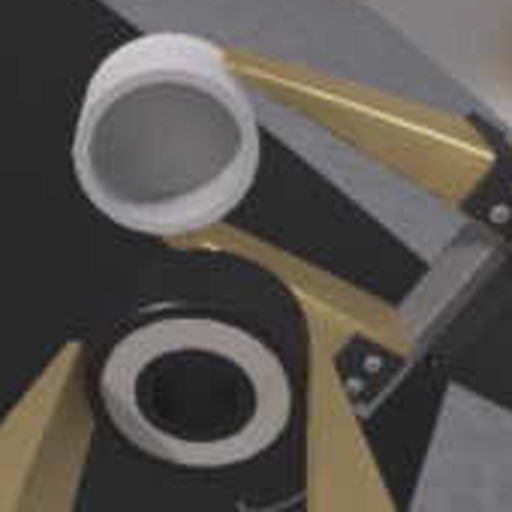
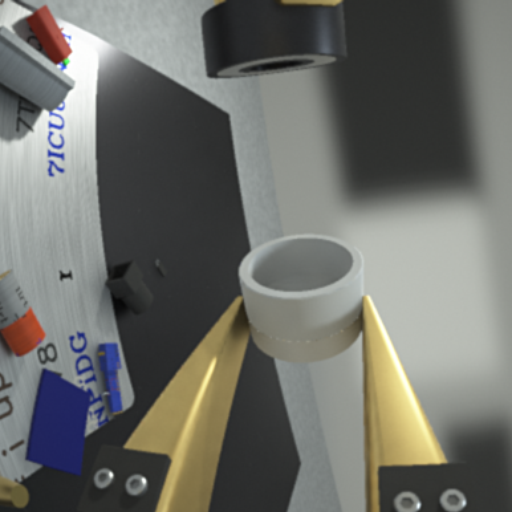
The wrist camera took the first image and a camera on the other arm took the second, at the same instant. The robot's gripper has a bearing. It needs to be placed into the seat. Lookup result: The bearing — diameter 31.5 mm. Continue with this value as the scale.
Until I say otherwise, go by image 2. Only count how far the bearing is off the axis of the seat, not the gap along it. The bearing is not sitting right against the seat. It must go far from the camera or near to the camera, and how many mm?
Far from the camera, by 7.6 mm.
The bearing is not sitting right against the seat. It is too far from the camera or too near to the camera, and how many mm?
Too near to the camera, by 7.6 mm.
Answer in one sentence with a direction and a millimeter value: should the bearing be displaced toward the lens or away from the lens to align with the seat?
It should be displaced 7.6 mm away from the lens.
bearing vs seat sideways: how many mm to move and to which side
2.6 mm, right
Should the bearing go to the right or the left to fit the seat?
It should go to the right.
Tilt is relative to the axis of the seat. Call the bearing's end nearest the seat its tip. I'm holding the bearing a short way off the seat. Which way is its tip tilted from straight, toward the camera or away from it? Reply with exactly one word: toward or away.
toward
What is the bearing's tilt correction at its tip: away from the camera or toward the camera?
The tip needs 8° away from the camera.
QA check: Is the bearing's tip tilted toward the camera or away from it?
The tip is tilted 8° toward the camera.
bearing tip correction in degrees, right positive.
-3
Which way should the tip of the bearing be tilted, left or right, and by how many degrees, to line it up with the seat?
Left, 3 degrees
